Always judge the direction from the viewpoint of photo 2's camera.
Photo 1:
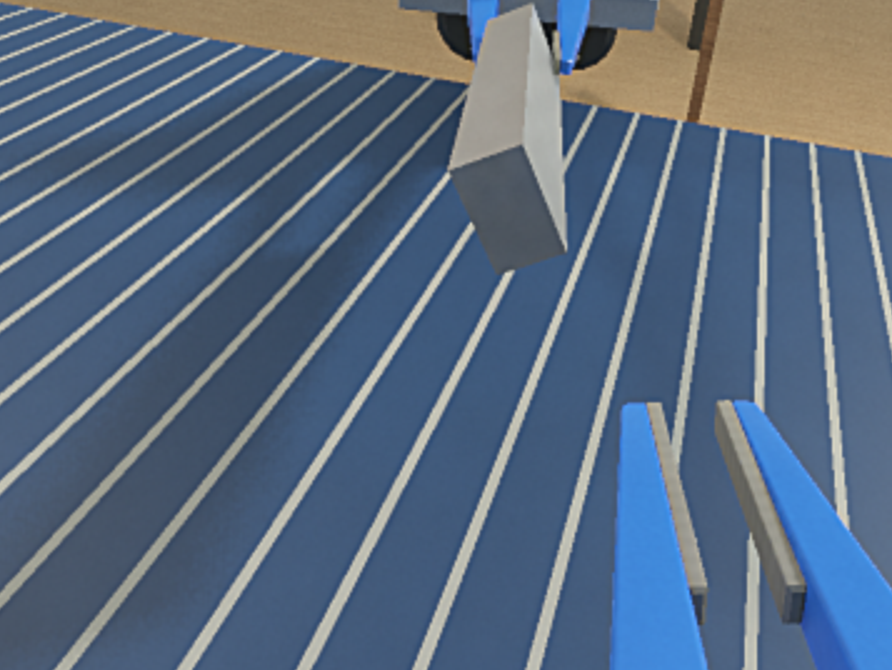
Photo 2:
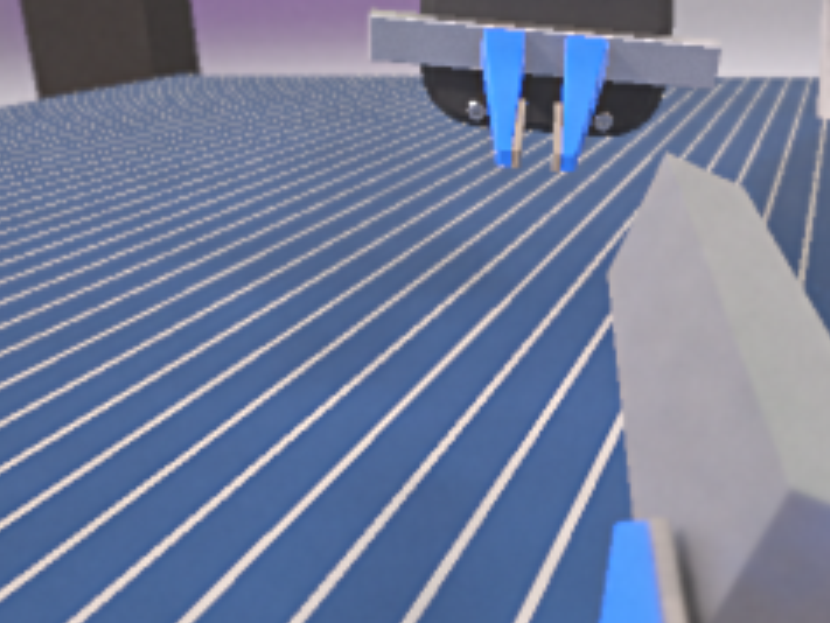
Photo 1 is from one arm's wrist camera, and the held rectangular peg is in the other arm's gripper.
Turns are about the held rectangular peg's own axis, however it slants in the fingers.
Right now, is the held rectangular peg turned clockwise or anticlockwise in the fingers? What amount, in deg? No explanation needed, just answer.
25.2° clockwise
